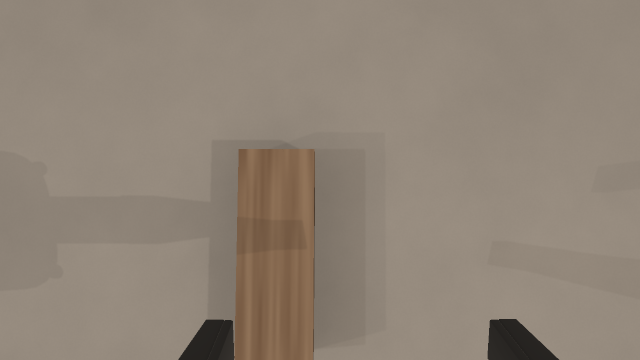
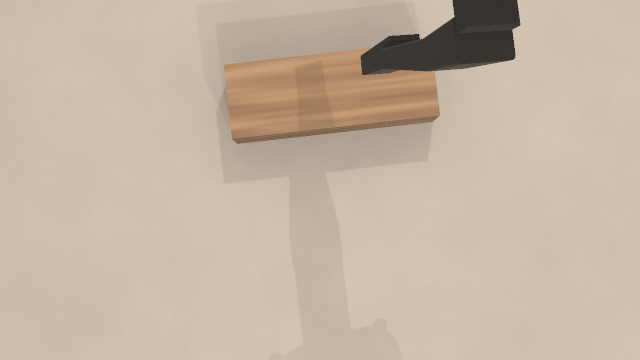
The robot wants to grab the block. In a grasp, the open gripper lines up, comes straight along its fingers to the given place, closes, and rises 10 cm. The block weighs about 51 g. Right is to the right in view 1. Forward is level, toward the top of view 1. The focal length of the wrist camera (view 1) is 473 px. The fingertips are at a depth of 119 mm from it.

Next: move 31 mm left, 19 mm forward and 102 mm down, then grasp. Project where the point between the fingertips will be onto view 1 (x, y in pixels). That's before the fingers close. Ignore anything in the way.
(276, 243)

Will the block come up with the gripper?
Yes
